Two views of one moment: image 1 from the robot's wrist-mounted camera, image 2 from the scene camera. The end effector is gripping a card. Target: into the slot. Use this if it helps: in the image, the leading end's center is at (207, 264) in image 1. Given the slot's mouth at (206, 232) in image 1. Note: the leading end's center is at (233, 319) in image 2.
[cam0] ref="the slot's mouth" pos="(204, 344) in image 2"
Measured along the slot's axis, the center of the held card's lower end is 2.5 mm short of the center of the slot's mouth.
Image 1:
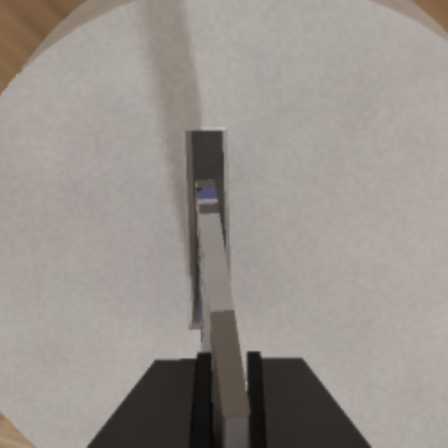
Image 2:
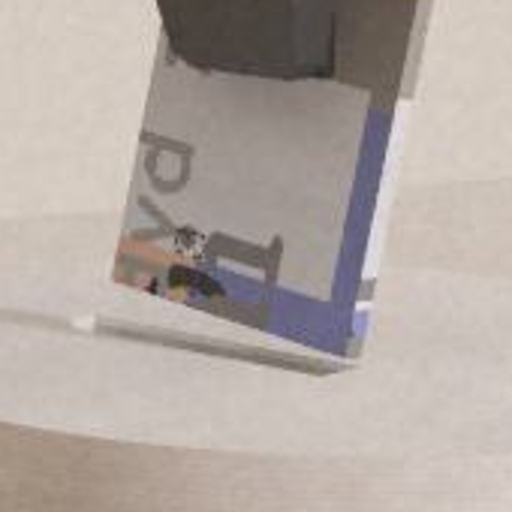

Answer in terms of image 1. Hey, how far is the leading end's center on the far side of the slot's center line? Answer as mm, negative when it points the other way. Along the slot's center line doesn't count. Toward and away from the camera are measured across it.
+2.8

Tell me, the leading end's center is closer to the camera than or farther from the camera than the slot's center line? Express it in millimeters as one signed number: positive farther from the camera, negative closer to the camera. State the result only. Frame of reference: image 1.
+2.8

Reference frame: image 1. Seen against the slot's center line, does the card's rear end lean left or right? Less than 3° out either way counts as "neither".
Right

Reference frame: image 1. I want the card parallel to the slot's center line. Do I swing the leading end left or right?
Right

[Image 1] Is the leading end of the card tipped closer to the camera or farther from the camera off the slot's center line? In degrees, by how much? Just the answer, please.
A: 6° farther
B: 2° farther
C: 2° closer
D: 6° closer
D

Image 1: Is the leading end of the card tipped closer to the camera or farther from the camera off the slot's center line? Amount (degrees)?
Closer, 6°
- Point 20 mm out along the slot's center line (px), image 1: (200, 343)
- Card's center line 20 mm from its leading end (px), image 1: (223, 403)
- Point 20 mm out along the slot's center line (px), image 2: (214, 97)
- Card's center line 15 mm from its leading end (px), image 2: (270, 136)
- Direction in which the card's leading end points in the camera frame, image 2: [-0.21, 0.97, 0.13]
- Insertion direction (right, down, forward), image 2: [-0.06, 0.98, 0.17]
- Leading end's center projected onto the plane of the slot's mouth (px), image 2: (232, 350)
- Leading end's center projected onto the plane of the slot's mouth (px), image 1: (207, 253)
